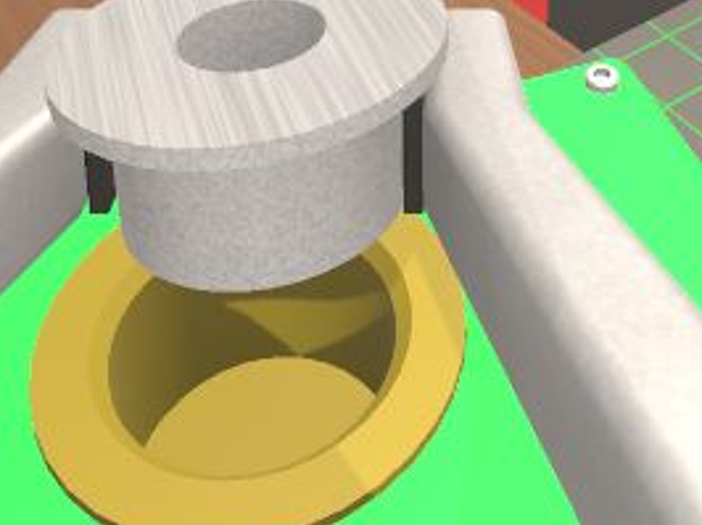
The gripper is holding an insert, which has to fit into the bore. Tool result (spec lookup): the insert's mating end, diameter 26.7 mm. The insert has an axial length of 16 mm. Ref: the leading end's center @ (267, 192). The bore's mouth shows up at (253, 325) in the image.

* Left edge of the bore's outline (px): (105, 354)
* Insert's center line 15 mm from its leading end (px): (252, 46)
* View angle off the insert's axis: 56.4°
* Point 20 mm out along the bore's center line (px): (238, 158)
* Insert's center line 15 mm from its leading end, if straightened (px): (256, 62)
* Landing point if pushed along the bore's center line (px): (275, 288)
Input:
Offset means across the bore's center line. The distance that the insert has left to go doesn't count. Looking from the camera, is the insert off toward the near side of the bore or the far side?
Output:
Far side
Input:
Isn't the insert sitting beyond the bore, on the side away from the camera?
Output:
Yes
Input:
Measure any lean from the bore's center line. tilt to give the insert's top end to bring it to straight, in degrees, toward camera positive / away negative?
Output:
+9.9°
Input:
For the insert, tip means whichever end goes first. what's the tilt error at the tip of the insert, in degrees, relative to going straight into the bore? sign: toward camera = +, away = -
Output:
+9.9°
